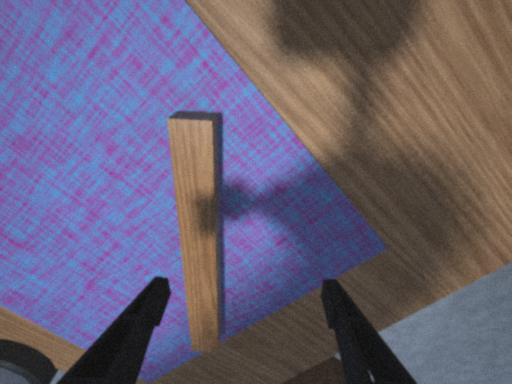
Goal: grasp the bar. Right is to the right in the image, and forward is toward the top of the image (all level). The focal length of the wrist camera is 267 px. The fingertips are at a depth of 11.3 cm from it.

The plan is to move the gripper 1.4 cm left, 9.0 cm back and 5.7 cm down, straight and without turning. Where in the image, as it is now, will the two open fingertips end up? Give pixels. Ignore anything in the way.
(190, 311) and (274, 313)

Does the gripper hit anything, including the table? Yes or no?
No

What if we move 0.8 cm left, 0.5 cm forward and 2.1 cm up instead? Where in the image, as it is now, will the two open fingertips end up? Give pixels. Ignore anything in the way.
(126, 323) and (311, 325)

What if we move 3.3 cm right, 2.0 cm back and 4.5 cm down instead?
(250, 251) and (357, 252)

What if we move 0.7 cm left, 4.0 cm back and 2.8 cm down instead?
(181, 296) and (291, 297)

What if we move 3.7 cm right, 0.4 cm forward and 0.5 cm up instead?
(256, 288) and (417, 290)

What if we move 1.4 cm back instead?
(174, 307) and (318, 309)

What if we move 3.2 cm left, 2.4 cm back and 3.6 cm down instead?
(140, 266) and (249, 267)

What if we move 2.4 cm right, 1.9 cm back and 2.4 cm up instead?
(223, 370) and (393, 373)
